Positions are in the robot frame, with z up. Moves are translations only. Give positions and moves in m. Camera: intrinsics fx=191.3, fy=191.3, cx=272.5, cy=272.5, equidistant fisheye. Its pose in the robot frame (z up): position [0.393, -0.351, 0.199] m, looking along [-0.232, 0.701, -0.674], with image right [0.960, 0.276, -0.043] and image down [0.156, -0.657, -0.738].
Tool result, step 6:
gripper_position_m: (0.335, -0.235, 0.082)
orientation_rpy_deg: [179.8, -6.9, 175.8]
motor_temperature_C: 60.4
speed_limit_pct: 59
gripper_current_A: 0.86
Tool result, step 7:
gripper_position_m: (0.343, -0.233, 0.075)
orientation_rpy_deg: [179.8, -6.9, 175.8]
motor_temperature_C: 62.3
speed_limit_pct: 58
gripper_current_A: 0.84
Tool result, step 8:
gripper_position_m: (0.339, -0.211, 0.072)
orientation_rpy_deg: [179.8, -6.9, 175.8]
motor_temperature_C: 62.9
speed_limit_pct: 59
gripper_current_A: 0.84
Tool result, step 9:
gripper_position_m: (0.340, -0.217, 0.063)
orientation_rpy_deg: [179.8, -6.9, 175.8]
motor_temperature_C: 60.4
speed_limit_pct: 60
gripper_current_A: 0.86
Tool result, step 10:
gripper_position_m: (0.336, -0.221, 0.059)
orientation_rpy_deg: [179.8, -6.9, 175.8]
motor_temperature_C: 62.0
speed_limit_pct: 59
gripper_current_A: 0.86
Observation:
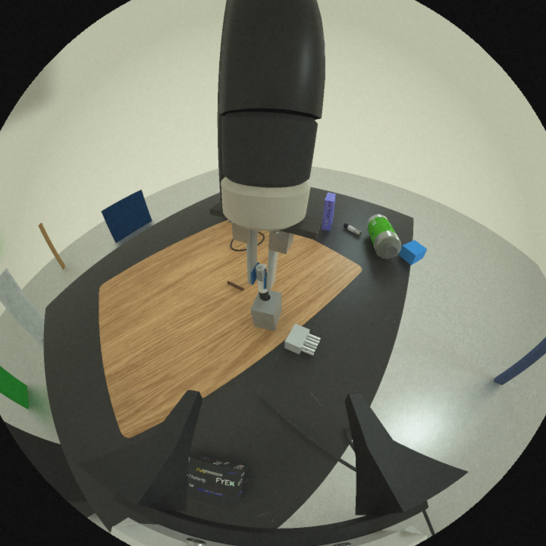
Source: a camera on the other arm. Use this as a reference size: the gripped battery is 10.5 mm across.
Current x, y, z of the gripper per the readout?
(0.336, -0.221, 0.059)
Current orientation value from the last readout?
[179.8, -6.9, 175.8]
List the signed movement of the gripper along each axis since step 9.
(-0.004, -0.004, -0.004)
